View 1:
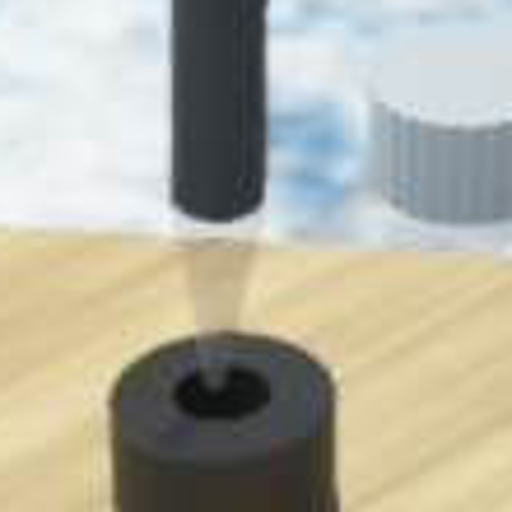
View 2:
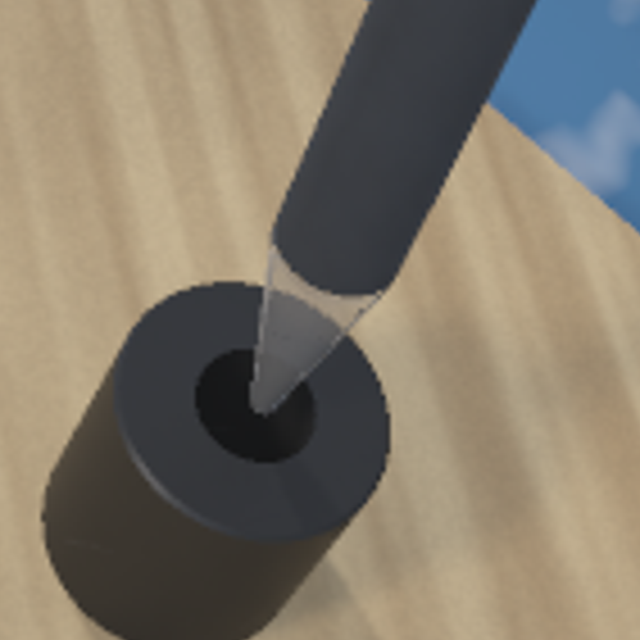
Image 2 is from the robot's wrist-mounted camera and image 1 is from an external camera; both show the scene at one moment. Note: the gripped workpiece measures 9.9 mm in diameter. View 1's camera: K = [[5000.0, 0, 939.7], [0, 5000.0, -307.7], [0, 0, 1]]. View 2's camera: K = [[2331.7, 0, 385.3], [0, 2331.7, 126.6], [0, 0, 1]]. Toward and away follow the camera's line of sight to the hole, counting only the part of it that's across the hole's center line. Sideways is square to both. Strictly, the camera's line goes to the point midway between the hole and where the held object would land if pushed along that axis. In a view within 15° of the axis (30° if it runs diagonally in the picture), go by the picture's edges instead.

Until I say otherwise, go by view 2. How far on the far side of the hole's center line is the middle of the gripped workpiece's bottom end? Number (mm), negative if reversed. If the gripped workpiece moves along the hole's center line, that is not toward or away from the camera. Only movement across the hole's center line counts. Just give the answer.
-1

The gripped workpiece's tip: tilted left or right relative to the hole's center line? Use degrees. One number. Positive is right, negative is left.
5

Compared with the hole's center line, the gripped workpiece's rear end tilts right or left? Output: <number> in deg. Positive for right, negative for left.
-5

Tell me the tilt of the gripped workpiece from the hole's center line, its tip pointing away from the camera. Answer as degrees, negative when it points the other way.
-2

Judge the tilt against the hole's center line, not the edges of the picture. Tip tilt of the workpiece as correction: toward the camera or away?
As correction, the tip should be tilted 2° away from the camera.
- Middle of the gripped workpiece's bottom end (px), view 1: (215, 383)
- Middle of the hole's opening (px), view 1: (222, 393)
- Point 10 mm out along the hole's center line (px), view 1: (219, 313)
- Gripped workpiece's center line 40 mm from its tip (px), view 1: (219, 37)
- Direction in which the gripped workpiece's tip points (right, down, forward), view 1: [-0.06, 0.93, 0.37]
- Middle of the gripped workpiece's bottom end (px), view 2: (262, 404)
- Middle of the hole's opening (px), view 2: (256, 405)
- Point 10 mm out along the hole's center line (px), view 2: (297, 344)
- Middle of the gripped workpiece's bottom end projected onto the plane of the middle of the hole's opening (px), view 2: (256, 413)
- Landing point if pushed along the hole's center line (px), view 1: (216, 395)

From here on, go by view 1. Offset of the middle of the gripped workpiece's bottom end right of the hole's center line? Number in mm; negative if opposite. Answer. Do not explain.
-1

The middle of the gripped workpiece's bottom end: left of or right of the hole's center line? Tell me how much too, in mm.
Left, 1 mm

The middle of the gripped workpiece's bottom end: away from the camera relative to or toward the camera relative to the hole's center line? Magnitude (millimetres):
0 mm

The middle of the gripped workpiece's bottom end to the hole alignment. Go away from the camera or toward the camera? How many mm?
0 mm
